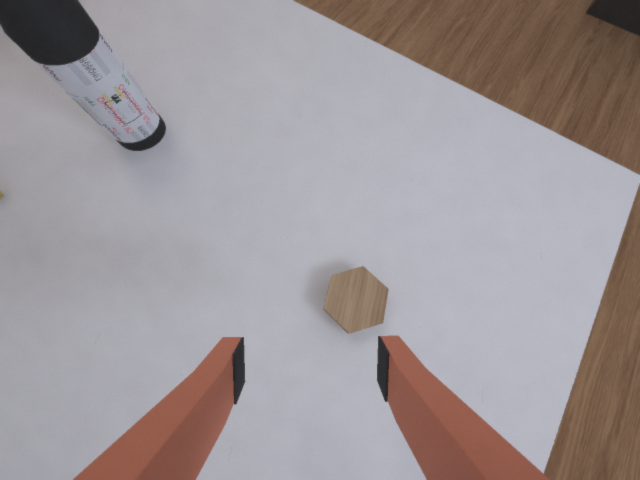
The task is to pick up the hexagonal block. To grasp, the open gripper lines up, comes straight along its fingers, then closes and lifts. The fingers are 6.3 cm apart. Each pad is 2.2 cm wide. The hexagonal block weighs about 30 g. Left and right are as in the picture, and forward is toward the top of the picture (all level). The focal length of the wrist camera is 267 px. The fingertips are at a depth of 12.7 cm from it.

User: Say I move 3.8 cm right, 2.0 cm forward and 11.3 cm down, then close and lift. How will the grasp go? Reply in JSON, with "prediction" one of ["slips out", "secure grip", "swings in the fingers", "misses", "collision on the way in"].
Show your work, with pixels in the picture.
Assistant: Open fingertips: (319, 321) and (388, 320)
Their height above the table: 1.8 cm
Way in: clear.
The fingers overlap it by 0.5 cm from their tips.
They meet a corner or a slope.
That's too steep for friction to hold.
Answer: {"prediction": "slips out"}
